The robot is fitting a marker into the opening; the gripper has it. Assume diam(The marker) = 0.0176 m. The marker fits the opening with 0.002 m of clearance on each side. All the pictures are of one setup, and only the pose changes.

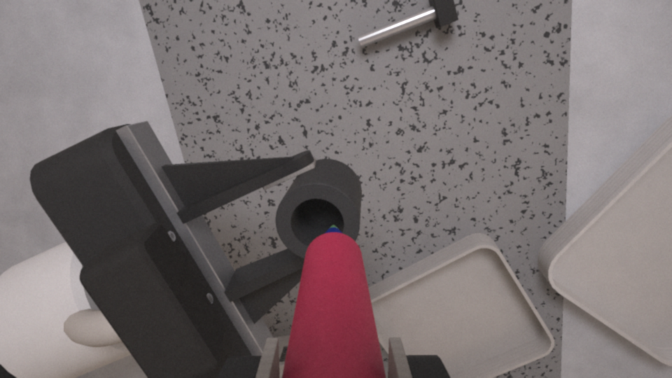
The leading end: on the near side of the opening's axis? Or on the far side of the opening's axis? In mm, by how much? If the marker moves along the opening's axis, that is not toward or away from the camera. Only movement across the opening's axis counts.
2 mm to the near side
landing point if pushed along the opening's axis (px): (334, 223)
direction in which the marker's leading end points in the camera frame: [-0.01, -0.20, 0.98]
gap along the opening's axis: 4 mm

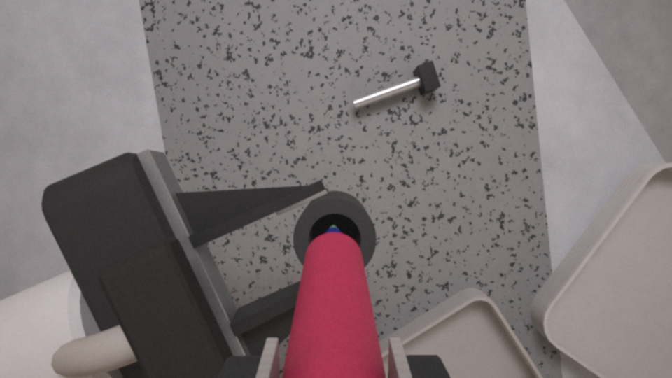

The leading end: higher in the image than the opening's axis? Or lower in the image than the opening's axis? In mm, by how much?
6 mm higher
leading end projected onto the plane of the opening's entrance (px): (333, 224)
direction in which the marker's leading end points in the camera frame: [-0.01, -0.20, 0.98]

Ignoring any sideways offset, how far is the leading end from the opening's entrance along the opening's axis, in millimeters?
Hard to tell from nearly end-on: about 0 to 11 mm. A look from the side would help.

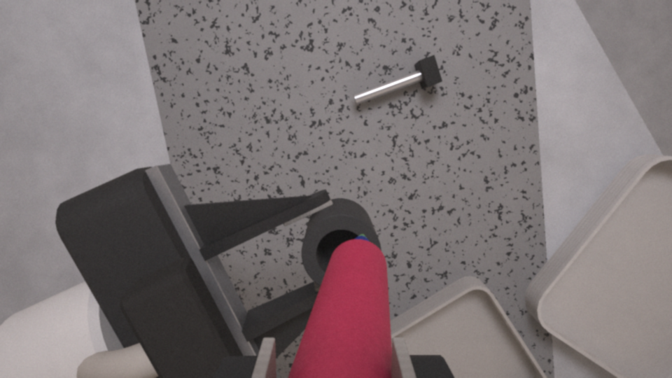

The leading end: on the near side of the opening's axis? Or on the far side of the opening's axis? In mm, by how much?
10 mm to the near side
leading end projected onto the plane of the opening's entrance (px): (360, 228)
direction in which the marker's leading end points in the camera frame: [0.11, -0.16, 0.98]
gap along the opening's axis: 12 mm

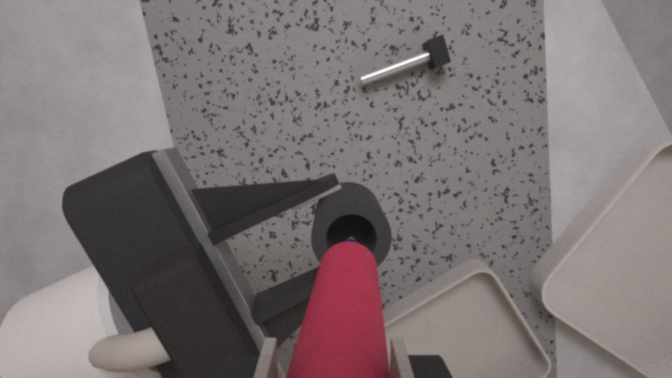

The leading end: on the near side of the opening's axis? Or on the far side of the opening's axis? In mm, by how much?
4 mm to the near side
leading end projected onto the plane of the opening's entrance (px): (350, 230)
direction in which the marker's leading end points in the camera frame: [0.06, -0.15, 0.99]
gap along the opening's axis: 11 mm

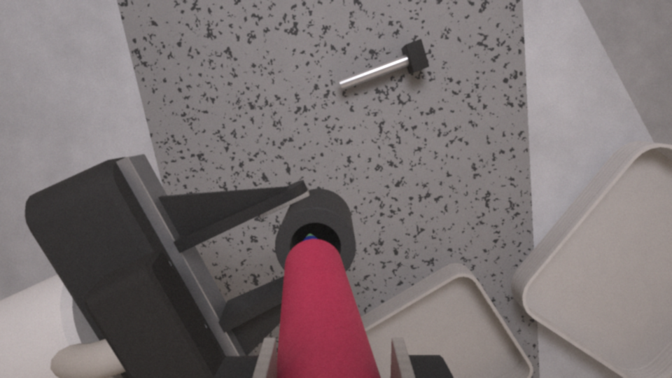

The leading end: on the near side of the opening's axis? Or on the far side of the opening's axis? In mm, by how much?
8 mm to the near side
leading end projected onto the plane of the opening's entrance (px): (311, 228)
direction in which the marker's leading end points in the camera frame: [-0.10, -0.16, 0.98]
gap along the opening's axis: 10 mm

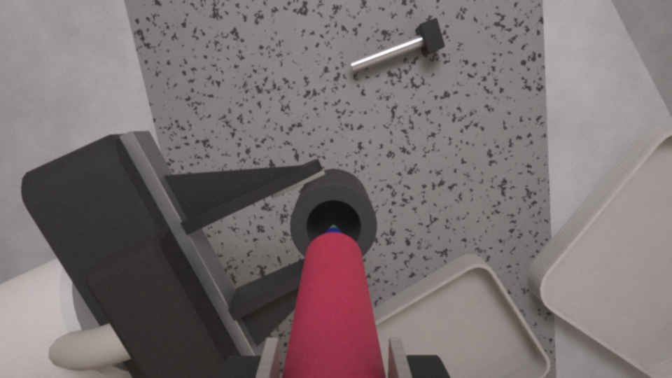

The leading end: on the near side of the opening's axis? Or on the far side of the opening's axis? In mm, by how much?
0 mm
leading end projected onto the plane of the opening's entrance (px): (333, 227)
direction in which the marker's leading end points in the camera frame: [-0.01, -0.20, 0.98]
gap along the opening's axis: 0 mm

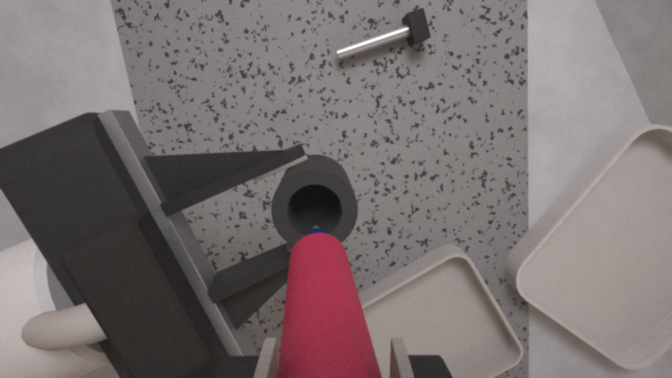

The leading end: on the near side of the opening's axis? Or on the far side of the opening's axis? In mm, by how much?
6 mm to the far side
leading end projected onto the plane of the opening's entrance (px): (315, 225)
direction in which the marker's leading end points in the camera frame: [-0.08, -0.19, 0.98]
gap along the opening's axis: 3 mm

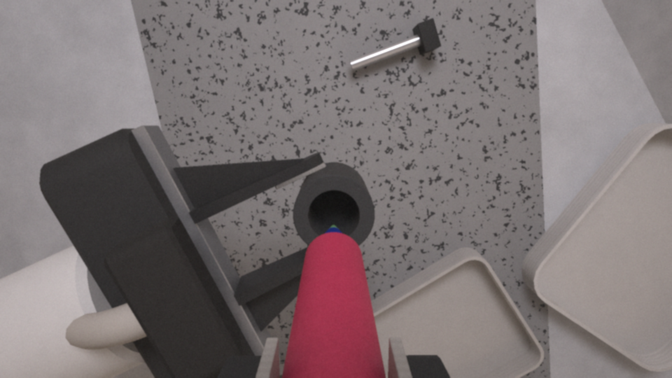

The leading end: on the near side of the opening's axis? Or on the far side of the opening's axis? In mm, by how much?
2 mm to the far side
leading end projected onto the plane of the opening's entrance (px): (333, 220)
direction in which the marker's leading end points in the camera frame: [-0.01, -0.20, 0.98]
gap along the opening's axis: 10 mm
